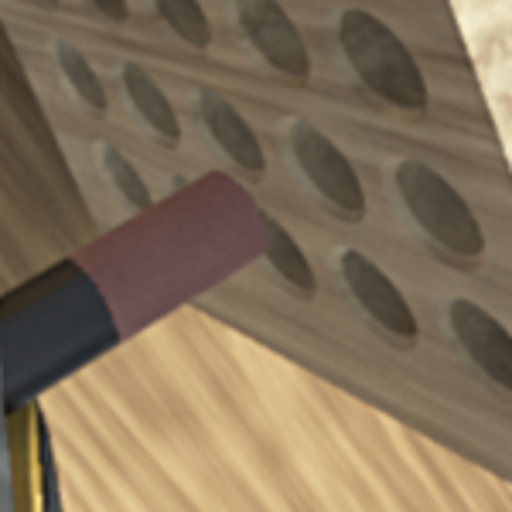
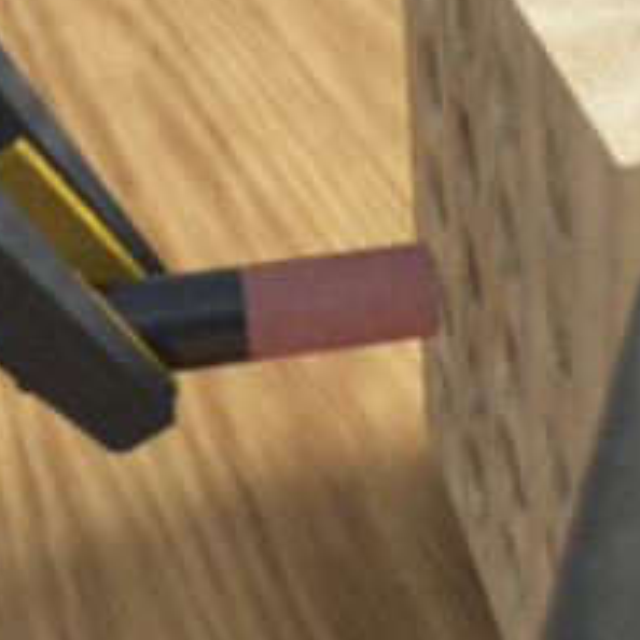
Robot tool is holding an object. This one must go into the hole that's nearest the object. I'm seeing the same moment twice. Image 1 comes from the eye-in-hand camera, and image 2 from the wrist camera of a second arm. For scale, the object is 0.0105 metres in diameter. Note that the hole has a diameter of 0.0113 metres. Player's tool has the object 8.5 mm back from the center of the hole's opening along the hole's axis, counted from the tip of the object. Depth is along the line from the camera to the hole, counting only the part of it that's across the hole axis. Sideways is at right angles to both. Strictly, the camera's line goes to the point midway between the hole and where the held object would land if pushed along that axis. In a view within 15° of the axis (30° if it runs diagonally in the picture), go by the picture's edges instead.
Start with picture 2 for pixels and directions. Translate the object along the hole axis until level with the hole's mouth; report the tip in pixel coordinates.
(507, 274)

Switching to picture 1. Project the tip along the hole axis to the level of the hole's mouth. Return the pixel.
(295, 168)

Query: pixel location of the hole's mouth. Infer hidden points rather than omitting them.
(319, 170)

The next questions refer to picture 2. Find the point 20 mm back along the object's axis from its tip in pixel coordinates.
(246, 313)

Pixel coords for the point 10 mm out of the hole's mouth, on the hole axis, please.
(414, 249)

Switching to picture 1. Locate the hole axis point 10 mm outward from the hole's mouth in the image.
(250, 222)

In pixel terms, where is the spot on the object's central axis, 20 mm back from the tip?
(88, 303)

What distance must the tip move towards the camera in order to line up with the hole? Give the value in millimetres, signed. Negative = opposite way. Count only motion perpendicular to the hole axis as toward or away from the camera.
4.6

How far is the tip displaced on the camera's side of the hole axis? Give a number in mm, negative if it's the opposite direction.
-4.6

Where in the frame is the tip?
(238, 211)

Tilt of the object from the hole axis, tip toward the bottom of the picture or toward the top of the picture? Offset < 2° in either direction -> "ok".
Down

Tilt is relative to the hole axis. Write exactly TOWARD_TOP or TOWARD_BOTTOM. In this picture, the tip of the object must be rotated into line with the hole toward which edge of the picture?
TOWARD_TOP

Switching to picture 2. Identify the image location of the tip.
(432, 288)

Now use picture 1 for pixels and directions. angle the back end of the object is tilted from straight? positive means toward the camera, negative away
+3°

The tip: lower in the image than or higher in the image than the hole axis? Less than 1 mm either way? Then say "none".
Higher

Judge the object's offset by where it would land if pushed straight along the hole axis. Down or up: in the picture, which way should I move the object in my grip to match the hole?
down

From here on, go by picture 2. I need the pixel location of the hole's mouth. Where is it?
(504, 232)

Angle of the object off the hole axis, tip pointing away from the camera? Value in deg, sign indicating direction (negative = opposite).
-5

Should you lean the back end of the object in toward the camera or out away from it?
toward
